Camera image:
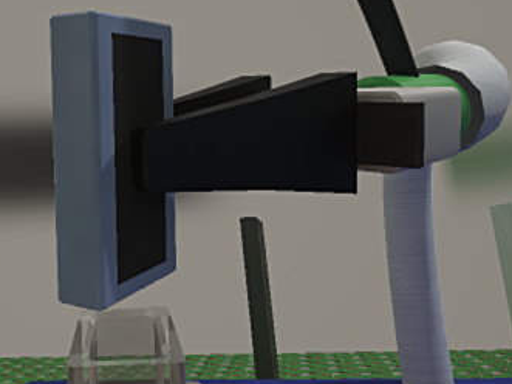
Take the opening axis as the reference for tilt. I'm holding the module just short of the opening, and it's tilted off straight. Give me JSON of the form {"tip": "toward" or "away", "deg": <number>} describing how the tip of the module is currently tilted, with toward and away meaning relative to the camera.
{"tip": "away", "deg": 7}
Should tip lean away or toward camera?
toward
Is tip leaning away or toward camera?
away
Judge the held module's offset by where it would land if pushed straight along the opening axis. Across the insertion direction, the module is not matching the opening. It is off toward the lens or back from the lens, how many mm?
Back from the lens, 2.7 mm.
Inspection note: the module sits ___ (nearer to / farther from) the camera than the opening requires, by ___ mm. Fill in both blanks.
Farther from, 2.7 mm
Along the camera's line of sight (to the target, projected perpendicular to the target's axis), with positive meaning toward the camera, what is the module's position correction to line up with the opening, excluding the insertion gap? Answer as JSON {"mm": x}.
{"mm": 2.7}
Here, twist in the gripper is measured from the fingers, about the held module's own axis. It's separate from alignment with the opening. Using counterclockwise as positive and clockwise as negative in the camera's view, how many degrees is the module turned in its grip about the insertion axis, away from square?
+16°
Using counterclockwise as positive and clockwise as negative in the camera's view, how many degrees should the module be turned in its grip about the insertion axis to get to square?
-16°
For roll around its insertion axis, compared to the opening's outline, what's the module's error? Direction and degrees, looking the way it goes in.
Clockwise 35°
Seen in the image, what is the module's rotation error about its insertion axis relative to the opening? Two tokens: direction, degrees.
clockwise 35
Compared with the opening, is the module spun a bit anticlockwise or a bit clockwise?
clockwise
